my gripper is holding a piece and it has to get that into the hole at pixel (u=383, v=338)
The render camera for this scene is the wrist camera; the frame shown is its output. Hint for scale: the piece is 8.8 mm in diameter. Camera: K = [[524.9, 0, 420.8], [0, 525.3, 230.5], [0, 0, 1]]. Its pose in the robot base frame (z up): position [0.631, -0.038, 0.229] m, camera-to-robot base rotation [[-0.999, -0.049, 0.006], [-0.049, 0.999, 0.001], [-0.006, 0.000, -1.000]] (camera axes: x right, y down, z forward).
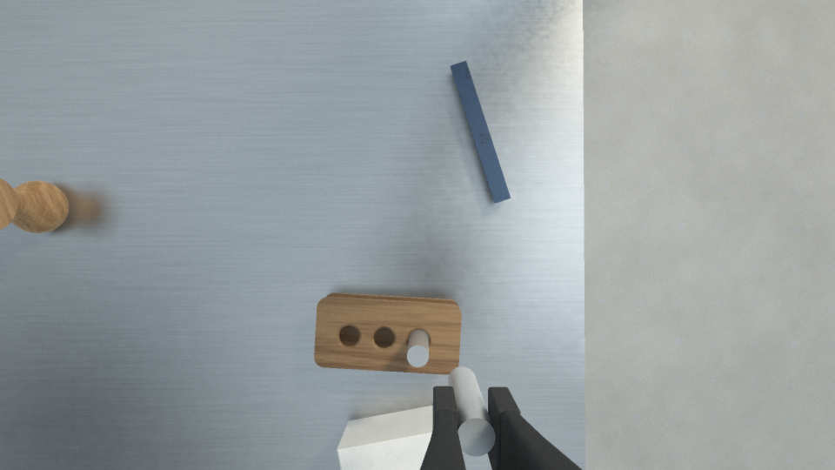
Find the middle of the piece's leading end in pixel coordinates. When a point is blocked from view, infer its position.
(461, 380)
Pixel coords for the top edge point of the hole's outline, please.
(383, 328)
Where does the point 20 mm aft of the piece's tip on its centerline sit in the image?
(467, 401)
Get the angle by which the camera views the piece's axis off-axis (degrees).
16 degrees
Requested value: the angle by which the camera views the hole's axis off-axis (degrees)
12 degrees
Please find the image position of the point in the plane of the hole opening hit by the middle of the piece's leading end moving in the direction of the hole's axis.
(450, 334)
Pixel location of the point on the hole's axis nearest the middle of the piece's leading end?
(365, 386)
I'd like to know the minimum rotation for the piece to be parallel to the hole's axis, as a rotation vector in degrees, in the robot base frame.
[0, 0, 0]
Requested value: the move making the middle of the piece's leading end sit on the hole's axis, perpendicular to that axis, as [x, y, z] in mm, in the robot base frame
[30.1, 3.5, 0.0]
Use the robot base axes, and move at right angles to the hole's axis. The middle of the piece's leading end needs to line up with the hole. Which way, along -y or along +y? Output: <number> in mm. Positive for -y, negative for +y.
-3.5
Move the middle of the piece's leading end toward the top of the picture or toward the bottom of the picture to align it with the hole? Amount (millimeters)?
Down, 2.0 mm
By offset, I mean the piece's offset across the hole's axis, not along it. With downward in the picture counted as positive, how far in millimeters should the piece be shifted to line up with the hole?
+2.0 mm
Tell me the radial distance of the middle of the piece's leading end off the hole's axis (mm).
30.3 mm
